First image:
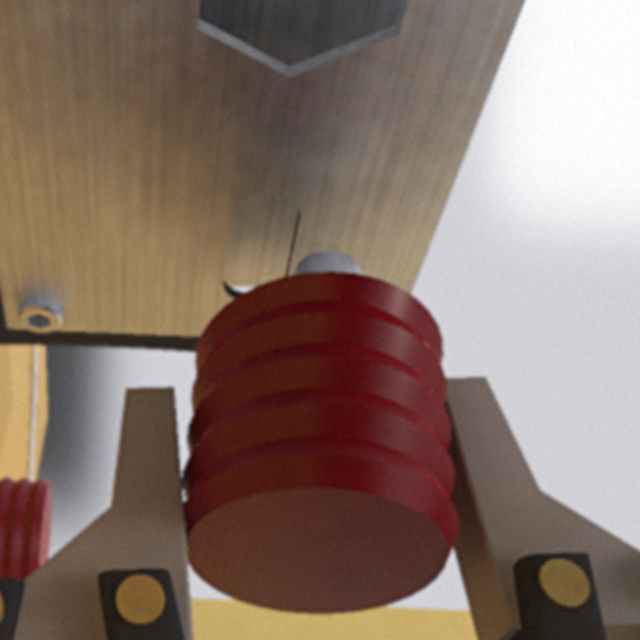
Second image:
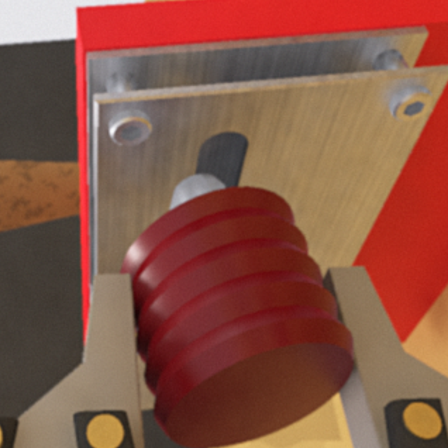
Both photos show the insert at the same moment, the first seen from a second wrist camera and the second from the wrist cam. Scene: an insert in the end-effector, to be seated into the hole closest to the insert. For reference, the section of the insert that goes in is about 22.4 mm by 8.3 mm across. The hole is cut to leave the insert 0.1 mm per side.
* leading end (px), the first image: (315, 300)
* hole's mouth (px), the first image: (259, 251)
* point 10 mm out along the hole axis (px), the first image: (262, 313)
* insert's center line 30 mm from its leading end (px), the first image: (312, 525)
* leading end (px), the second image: (189, 212)
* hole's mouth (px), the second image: (218, 175)
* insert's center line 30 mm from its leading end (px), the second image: (249, 377)
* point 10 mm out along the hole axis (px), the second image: (231, 221)
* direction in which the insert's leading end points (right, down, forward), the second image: [-0.21, -0.76, 0.62]
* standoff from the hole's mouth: 7.5 mm
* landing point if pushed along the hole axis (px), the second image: (180, 178)
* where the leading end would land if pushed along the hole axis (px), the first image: (311, 254)
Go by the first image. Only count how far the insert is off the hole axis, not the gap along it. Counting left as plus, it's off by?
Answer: -6.6 mm
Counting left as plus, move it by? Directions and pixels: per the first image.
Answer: 6.6 mm
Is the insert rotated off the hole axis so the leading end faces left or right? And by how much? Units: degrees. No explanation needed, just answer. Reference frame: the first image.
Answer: right, 5 deg
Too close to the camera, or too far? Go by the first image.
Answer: Too far.
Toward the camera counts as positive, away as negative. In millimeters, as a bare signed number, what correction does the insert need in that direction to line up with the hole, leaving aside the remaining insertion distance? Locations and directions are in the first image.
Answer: 1.3
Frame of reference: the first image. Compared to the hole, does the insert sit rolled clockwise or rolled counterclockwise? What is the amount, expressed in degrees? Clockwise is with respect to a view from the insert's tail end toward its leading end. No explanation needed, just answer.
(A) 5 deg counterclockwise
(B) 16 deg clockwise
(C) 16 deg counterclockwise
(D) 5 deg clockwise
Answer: D
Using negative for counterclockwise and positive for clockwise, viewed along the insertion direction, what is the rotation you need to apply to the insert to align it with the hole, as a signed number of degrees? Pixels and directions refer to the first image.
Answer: -5°
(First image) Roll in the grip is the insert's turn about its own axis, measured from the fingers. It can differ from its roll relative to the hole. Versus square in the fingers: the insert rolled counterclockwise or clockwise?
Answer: clockwise
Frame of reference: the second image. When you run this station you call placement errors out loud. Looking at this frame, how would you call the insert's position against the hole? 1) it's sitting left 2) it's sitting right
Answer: 1
